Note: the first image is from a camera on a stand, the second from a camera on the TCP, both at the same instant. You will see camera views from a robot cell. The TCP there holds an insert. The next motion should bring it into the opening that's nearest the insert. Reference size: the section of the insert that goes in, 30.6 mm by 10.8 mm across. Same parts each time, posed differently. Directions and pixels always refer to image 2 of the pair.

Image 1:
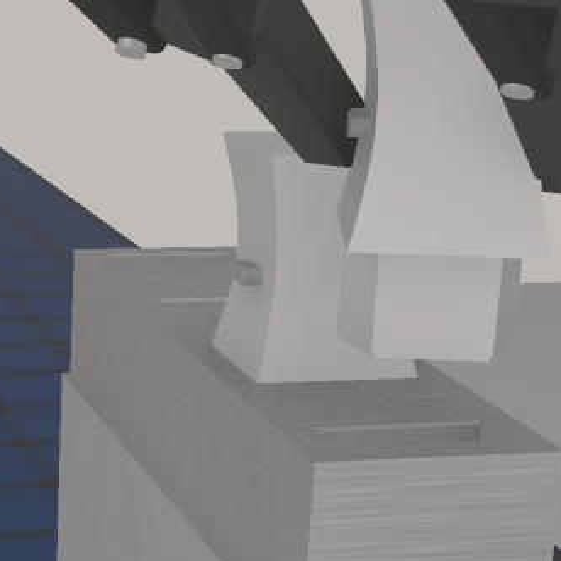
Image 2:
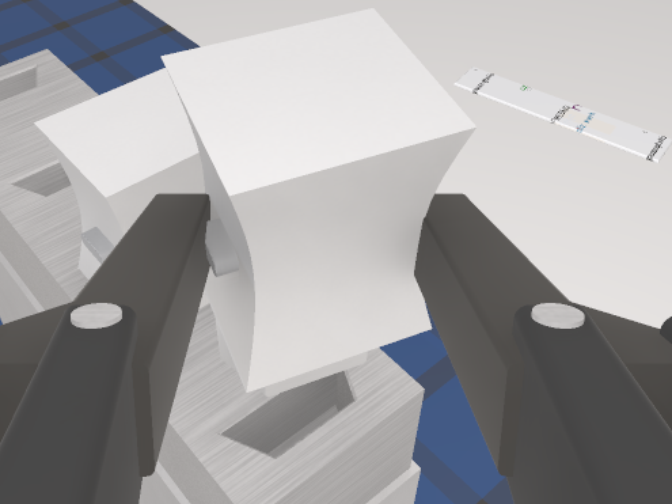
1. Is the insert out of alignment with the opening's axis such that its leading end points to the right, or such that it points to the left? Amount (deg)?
Left, 1°
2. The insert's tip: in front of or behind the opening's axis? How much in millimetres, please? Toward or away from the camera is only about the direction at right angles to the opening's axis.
Behind, 1.4 mm
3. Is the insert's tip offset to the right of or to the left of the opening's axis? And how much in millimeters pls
Right, 1.5 mm
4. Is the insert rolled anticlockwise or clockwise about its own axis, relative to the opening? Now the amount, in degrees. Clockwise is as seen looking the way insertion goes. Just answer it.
Clockwise, 17°
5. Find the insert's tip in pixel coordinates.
x=305, y=358
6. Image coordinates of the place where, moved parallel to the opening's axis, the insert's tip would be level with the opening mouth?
x=305, y=402

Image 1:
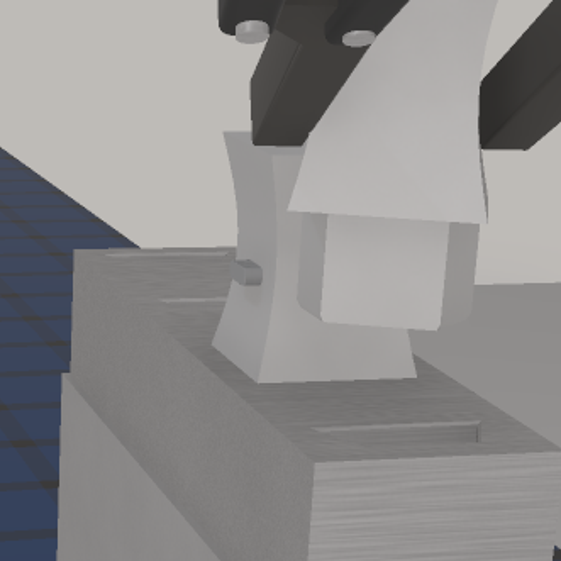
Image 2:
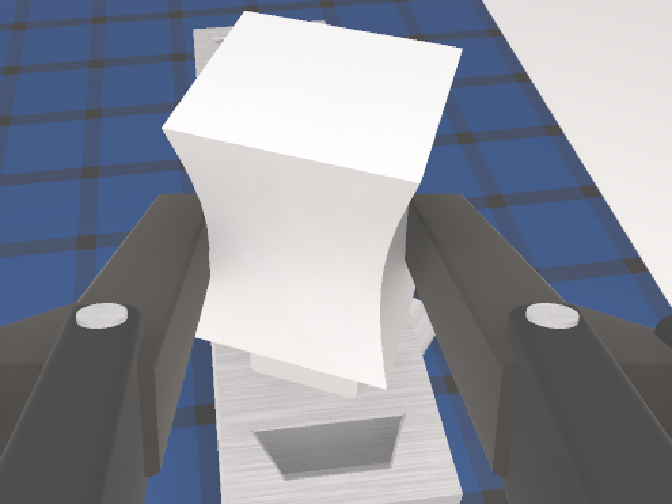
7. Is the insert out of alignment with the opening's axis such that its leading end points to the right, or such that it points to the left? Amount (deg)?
0°
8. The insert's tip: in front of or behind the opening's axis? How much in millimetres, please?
Behind, 6.9 mm
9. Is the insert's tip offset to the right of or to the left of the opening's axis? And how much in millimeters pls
Left, 5.3 mm
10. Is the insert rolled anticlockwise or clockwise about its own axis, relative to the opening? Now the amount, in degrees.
Clockwise, 25°
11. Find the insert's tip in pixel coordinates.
x=311, y=363
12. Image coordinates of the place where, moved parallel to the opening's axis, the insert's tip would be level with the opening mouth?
x=309, y=414

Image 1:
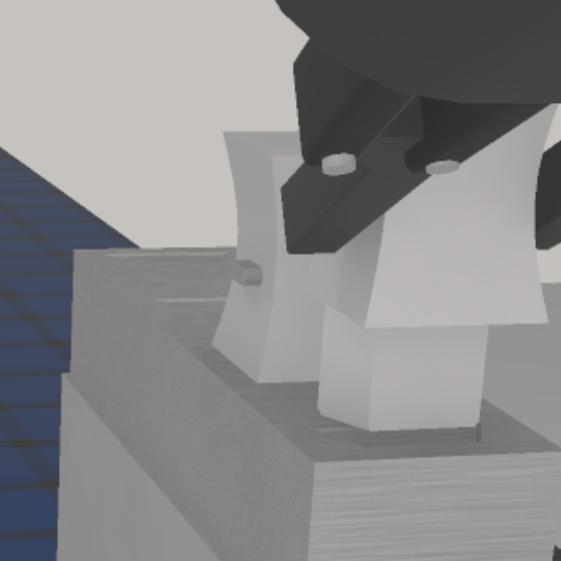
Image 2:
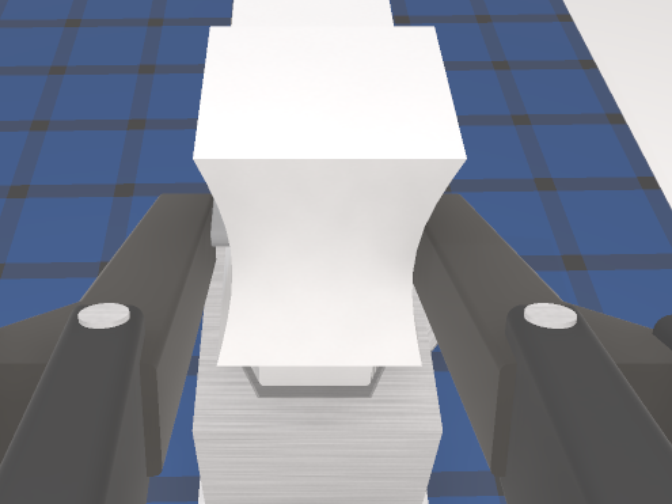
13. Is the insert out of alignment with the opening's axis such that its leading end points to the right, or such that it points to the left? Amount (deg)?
0°
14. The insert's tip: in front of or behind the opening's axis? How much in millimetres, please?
0.0 mm
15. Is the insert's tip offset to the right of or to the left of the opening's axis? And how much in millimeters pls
0.0 mm
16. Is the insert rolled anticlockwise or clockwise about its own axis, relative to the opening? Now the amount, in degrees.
0°
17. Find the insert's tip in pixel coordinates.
x=314, y=362
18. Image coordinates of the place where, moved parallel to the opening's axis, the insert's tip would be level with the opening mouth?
x=313, y=370

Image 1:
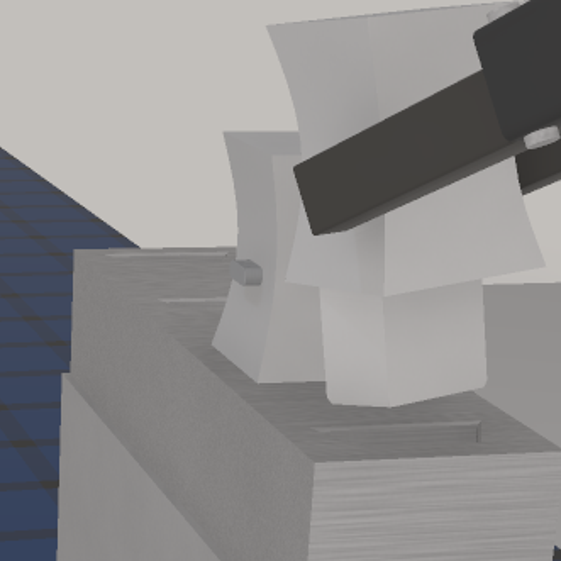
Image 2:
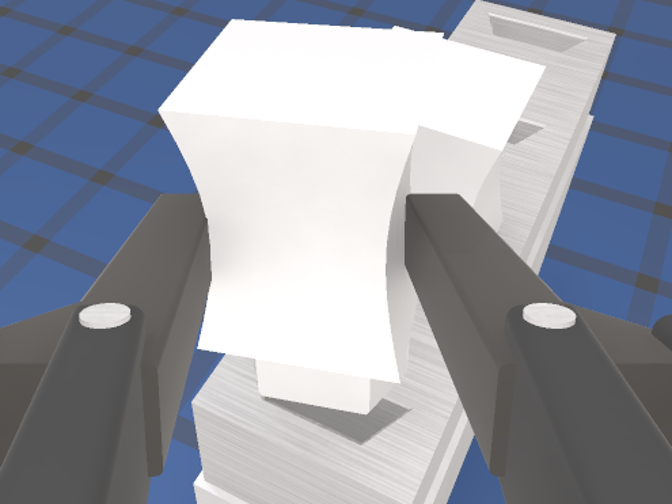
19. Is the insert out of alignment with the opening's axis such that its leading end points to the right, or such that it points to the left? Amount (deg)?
Right, 3°
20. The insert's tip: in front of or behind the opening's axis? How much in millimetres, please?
In front, 2.3 mm
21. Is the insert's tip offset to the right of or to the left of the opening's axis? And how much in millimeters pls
Left, 0.9 mm
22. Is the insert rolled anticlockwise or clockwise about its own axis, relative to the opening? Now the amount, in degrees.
Anticlockwise, 13°
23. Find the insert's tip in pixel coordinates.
x=320, y=383
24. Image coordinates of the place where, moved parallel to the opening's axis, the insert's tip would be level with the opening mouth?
x=318, y=407

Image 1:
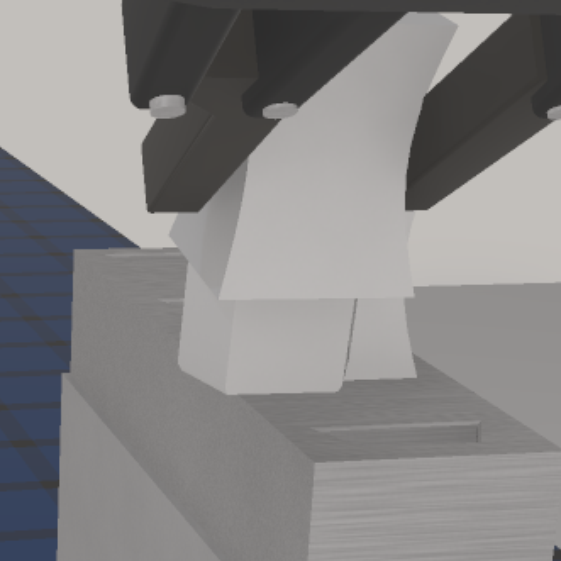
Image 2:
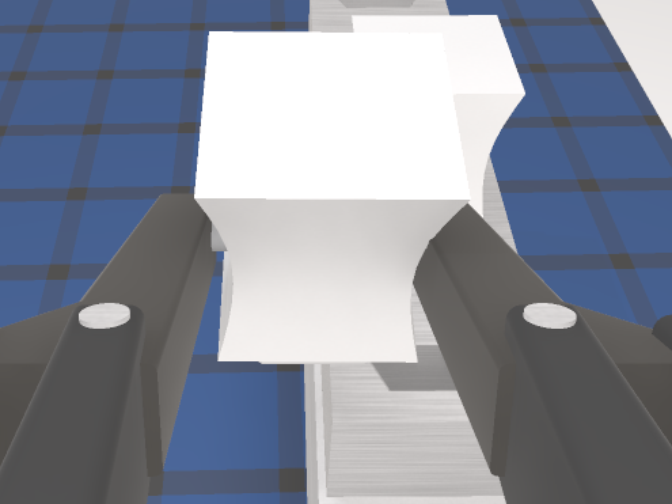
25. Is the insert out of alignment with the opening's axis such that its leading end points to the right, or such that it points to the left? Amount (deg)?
Left, 2°
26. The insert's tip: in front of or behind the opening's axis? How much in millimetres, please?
In front, 6.5 mm
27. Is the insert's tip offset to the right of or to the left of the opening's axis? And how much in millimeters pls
Left, 25.4 mm
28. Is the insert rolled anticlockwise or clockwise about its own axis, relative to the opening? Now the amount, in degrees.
0°
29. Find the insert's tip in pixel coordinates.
x=311, y=339
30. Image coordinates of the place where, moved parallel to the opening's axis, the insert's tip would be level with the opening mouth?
x=310, y=371

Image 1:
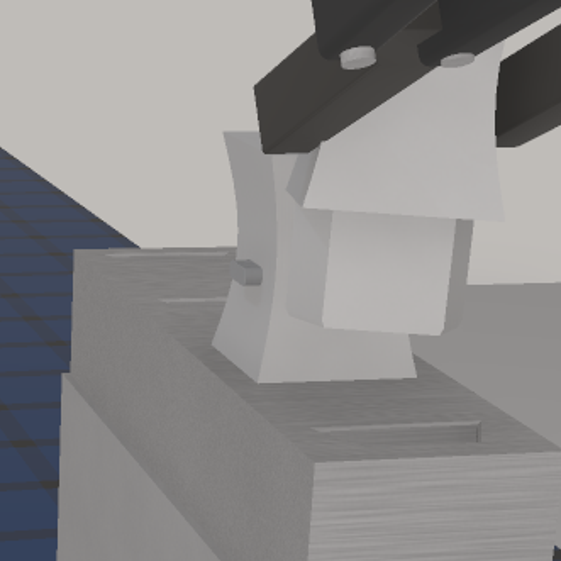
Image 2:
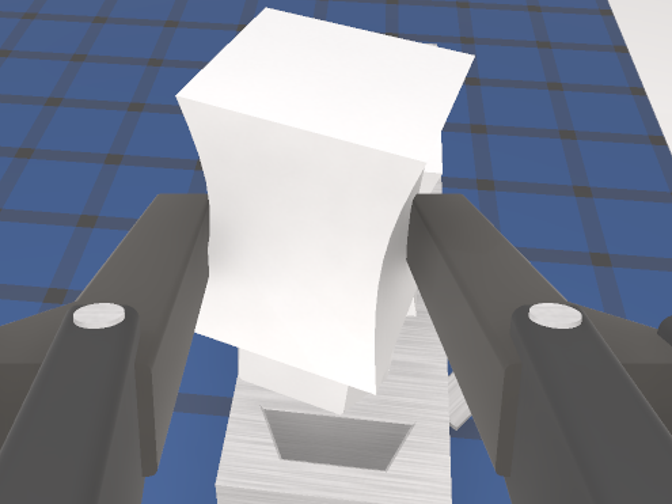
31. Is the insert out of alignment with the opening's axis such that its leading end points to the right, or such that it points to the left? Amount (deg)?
Left, 3°
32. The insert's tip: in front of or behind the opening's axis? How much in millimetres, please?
Behind, 0.6 mm
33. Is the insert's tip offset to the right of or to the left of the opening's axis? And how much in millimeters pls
Left, 7.5 mm
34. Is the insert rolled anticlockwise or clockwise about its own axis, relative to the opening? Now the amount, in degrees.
Clockwise, 14°
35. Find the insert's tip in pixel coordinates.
x=300, y=376
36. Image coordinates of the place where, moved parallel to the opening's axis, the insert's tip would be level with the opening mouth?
x=298, y=433
